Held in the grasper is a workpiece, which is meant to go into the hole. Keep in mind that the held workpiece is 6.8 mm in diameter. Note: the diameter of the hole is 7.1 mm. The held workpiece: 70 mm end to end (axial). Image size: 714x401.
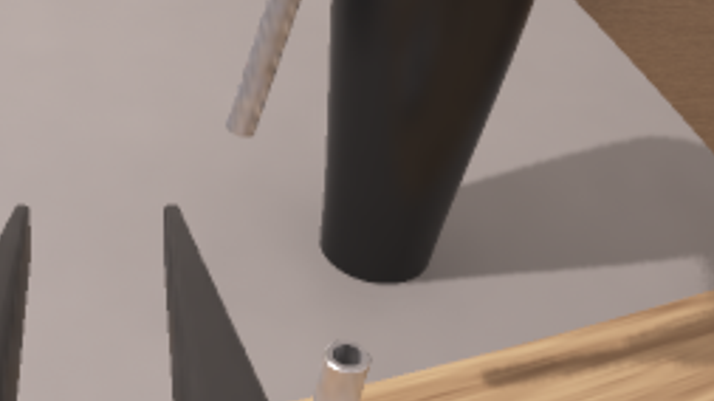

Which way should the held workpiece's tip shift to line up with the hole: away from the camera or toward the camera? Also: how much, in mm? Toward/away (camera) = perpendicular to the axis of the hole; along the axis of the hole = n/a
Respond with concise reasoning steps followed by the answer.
Lower end at (240, 128), hole at (347, 355)
Gap along the axis ≈ 40.2 mm
Pushed straight in, it lands at (220, 268)
Its miss has a component of 62.4 px away from the camera
Scale that way ≈ 2.77 px/mm
Offset = 62.4 / 2.77 = 22.5 mm
Final answer: toward, 22.5 mm
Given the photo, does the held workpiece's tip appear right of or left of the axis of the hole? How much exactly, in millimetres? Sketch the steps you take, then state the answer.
Lower end at (240, 128), hole at (347, 355)
Gap along the axis ≈ 40.2 mm
Pushed straight in, it lands at (220, 268)
Its miss has a component of 141.2 px left
Scale that way ≈ 4.27 px/mm
Offset = 141.2 / 4.27 = 33.1 mm
Final answer: left, 33.1 mm
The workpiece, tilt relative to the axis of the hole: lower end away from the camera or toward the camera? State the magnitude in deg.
toward, 4 degrees
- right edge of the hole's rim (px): (363, 358)
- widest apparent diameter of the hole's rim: 31 px
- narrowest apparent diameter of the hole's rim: 21 px
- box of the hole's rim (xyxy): [332, 344, 363, 366]
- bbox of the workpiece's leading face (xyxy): [225, 120, 254, 137]
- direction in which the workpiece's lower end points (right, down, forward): [-0.25, 0.83, 0.51]
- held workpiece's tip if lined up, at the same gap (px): (381, 213)
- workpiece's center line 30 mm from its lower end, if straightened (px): (256, 8)
